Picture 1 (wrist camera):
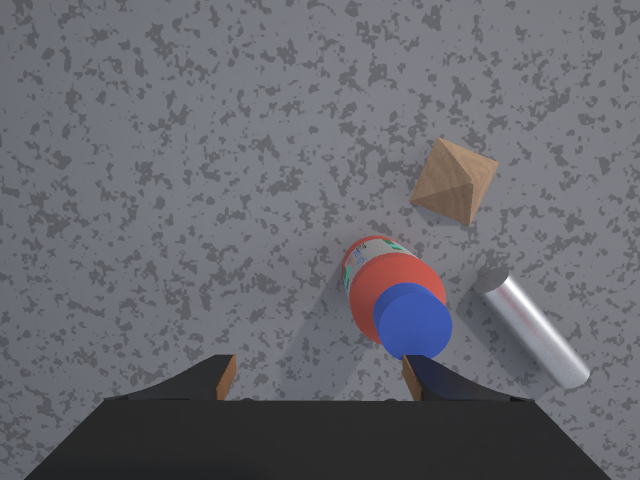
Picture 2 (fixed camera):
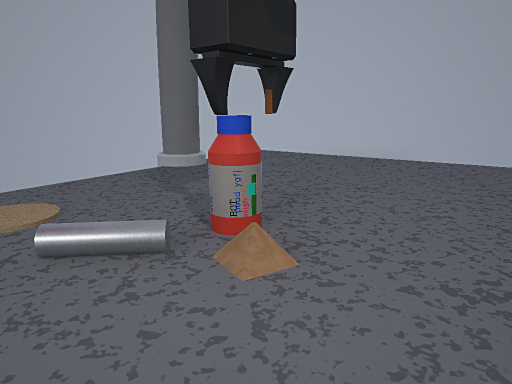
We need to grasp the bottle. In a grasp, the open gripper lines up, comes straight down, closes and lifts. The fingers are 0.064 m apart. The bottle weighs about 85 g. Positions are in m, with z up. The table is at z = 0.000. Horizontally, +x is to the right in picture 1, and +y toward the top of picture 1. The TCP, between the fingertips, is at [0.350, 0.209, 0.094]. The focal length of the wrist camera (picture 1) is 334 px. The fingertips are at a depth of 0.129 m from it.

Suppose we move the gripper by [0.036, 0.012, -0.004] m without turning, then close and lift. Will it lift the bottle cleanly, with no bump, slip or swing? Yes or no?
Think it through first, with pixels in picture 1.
Open fingertips: [329, 328] and [493, 329]
Their height above the table: 0.090 m
Way in: clear.
The fingers overlap it by 0.004 m from their tips.
Width at the pads: 0.027 m
Once gripped, the pads press on it head-on.
Weight: about 85 g
Center of mass: [387, 287], 0.001 m horizontally from the middle of where it's gripped
The pads can hold that.
Answer: Yes

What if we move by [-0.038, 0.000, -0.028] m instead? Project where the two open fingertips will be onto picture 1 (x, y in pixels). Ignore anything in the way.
[169, 332] and [306, 332]

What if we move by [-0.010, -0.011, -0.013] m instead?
[222, 370] and [371, 371]

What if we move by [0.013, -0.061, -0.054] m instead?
[285, 412] and [397, 412]

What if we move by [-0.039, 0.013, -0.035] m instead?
[172, 301] and [304, 301]

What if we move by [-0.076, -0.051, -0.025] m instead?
[95, 434] and [228, 434]

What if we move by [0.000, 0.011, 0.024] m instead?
[216, 369] and [422, 370]

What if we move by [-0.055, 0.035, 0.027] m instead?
[19, 300] and [240, 301]

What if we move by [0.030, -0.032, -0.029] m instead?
[314, 394] and [446, 395]
